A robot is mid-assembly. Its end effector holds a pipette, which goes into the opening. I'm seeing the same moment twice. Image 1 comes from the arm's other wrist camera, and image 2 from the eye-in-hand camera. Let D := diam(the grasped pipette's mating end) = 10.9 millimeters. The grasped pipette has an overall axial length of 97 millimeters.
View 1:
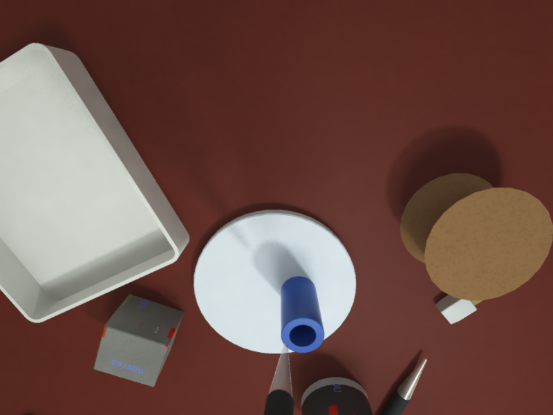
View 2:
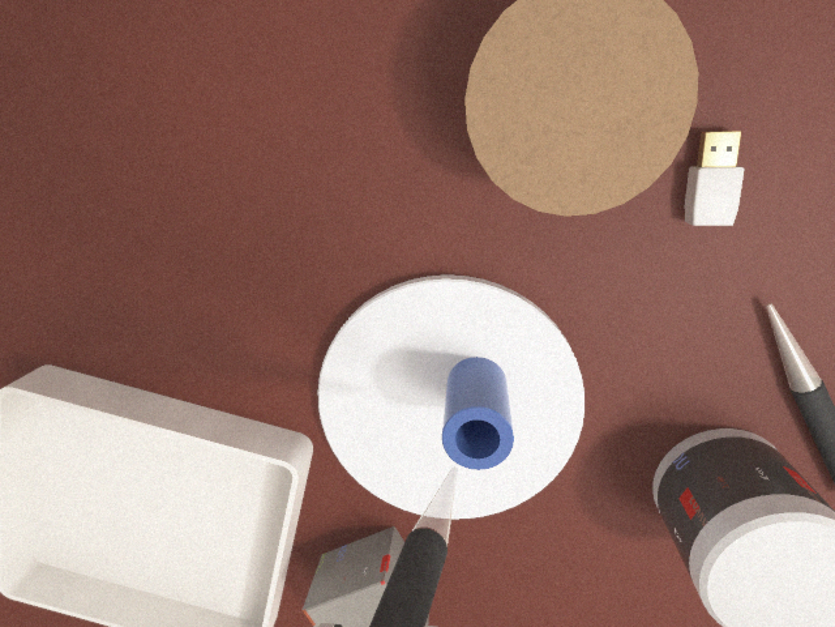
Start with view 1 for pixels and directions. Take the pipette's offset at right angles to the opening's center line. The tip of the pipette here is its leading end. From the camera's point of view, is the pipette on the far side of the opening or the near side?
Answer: The near side
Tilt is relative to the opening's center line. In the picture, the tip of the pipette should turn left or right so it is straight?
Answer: left
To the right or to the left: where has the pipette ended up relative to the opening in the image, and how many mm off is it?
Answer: To the left, 9.6 mm
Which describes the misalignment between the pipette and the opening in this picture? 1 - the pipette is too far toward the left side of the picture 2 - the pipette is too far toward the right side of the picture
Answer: 1
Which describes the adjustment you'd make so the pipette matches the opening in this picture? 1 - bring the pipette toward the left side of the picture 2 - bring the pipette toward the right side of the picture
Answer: 2
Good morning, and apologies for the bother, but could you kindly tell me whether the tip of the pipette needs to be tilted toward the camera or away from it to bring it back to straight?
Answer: Toward
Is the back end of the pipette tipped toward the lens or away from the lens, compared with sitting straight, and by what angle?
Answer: Toward the lens, 9°
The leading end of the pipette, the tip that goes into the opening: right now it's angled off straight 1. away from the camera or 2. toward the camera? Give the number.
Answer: 1
